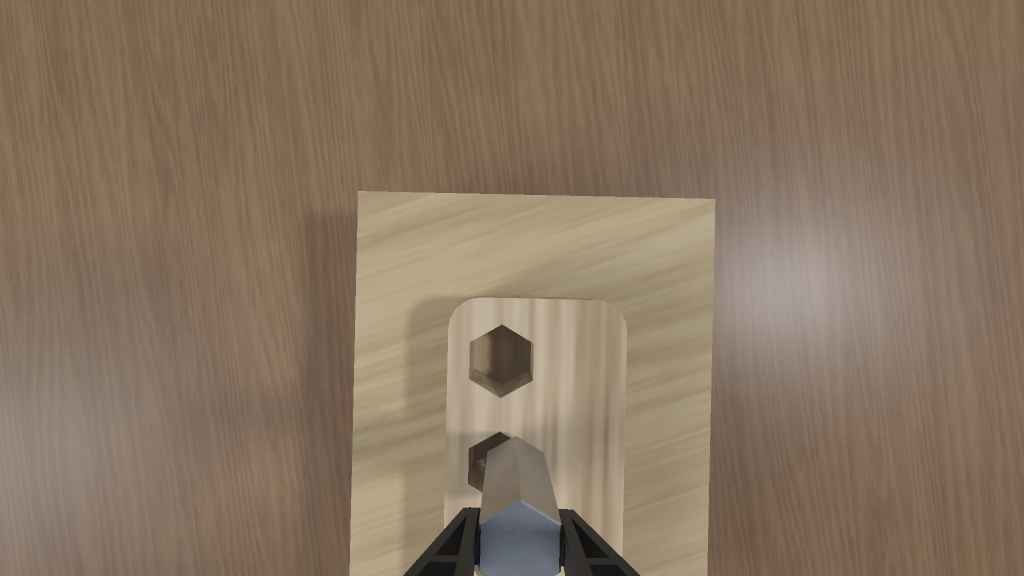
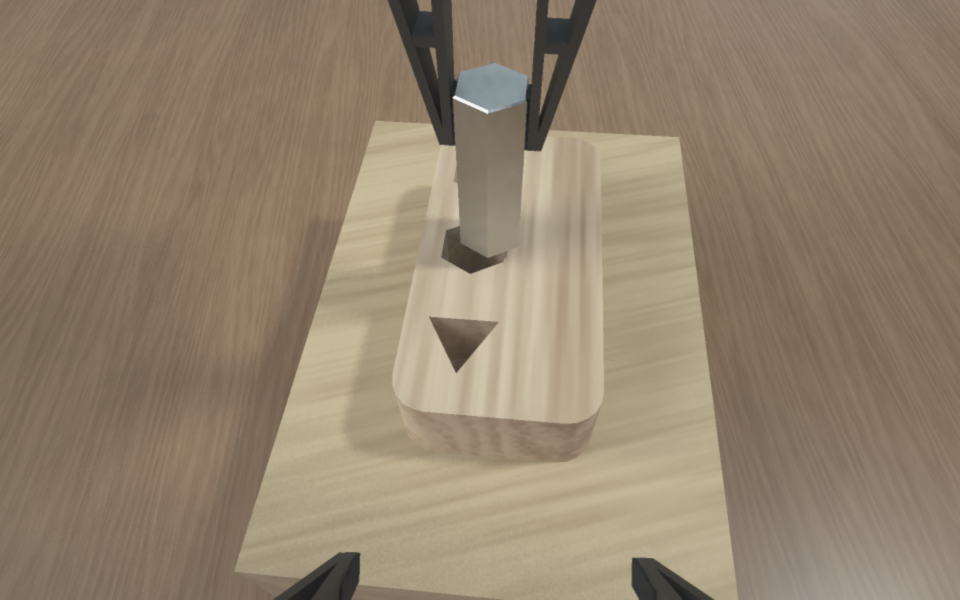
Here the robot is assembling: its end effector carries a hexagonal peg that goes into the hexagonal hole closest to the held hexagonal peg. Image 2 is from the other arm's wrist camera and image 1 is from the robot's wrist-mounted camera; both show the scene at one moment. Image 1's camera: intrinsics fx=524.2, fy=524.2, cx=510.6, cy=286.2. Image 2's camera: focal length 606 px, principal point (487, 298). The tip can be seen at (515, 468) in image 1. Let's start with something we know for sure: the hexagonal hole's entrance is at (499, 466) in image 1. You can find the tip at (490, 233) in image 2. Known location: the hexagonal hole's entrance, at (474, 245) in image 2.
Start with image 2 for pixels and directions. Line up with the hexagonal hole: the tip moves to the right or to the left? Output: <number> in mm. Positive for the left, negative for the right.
5.2
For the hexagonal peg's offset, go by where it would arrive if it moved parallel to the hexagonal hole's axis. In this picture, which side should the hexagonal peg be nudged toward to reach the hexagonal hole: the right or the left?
It should be nudged toward the left.
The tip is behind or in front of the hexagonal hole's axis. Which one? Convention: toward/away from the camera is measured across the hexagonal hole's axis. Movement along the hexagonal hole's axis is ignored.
Behind
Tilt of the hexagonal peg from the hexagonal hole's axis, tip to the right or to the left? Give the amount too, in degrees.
Left, 1°
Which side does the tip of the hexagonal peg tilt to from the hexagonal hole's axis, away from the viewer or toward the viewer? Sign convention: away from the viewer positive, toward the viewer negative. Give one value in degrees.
-1
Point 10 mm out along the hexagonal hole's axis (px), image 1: (498, 478)
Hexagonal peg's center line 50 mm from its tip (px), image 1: (519, 543)
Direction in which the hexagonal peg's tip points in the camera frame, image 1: [-0.01, 0.02, 1.00]
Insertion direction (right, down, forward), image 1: [0.00, 0.00, 1.00]
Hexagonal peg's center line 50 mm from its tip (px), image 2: (491, 93)
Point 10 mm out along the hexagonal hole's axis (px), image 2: (473, 224)
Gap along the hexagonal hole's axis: 4.7 mm
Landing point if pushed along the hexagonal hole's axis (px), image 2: (490, 243)
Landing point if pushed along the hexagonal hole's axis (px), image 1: (515, 463)
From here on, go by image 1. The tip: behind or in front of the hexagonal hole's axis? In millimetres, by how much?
In front, 1.3 mm
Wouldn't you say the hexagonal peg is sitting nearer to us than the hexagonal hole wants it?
Yes
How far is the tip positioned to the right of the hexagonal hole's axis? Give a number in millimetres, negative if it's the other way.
5.1
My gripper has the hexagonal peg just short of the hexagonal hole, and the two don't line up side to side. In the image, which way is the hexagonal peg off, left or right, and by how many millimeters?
Right, 5.1 mm
